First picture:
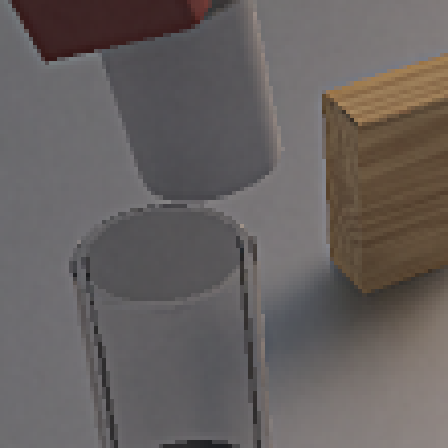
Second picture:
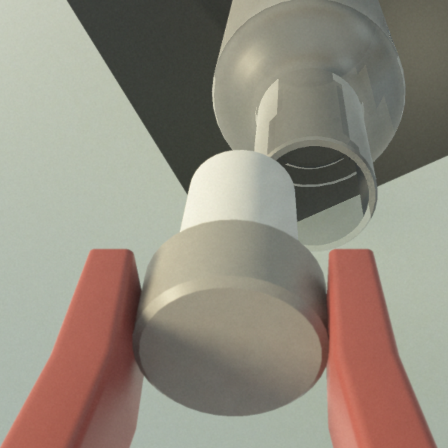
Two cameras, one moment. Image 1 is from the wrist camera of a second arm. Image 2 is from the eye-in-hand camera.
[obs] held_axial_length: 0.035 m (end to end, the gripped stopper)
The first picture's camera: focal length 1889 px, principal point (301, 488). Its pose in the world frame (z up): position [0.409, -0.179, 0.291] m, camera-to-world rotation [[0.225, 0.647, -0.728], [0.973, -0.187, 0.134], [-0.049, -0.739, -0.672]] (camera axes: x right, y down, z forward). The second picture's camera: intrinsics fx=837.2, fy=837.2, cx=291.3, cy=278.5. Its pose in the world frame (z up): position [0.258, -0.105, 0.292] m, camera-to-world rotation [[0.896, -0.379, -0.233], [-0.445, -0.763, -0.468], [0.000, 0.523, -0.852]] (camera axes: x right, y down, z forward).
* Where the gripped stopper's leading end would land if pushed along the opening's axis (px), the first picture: (215, 200)
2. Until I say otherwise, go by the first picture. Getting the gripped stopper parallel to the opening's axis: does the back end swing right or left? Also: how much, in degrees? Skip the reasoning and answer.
Right, 8°
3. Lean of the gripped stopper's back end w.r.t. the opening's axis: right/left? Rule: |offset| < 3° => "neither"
Left
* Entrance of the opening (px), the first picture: (163, 254)
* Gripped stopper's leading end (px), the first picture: (211, 161)
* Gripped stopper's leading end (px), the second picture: (242, 195)
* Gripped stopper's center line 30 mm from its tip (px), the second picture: (232, 328)
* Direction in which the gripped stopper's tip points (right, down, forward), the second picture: [0.00, -0.64, 0.76]
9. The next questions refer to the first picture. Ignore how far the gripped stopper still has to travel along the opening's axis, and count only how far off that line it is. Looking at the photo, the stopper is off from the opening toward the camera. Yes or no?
No
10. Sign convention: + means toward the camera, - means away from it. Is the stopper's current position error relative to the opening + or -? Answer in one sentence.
The error is -.
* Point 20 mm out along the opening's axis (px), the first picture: (145, 97)
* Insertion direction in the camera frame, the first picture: [0.05, 0.74, 0.67]
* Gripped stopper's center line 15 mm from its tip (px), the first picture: (180, 44)
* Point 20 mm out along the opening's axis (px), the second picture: (317, 259)
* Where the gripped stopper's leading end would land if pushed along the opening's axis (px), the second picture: (244, 181)
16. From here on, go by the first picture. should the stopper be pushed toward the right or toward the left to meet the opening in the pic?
toward the left
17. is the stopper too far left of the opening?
no
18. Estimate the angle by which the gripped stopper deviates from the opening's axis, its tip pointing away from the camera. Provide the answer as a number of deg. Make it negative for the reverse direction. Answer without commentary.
-3
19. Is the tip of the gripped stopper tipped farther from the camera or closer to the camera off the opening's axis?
Closer
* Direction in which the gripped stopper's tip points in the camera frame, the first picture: [0.19, 0.75, 0.64]
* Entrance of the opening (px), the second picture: (314, 197)
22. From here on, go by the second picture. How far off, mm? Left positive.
11.4 mm
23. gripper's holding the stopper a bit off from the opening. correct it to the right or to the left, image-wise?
to the right
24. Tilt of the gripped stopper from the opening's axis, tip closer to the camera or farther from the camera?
Closer
